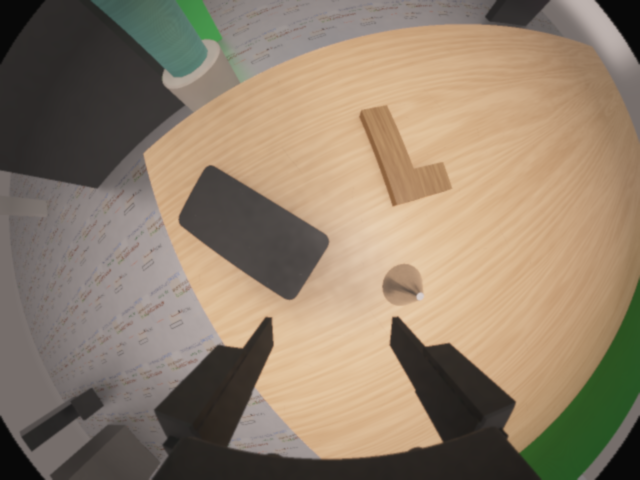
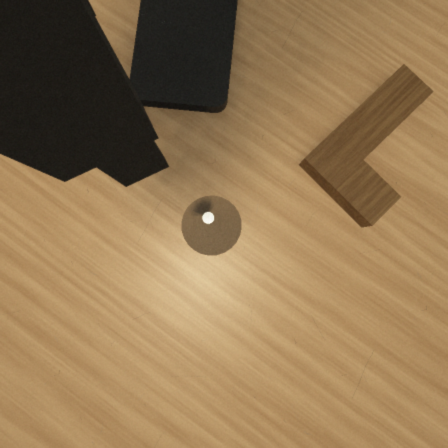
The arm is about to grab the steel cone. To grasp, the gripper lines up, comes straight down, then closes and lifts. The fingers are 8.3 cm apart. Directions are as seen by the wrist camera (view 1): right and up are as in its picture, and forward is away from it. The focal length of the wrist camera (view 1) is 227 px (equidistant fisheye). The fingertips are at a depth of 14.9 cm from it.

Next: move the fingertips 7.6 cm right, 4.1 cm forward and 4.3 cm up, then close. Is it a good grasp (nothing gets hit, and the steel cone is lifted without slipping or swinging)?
No.
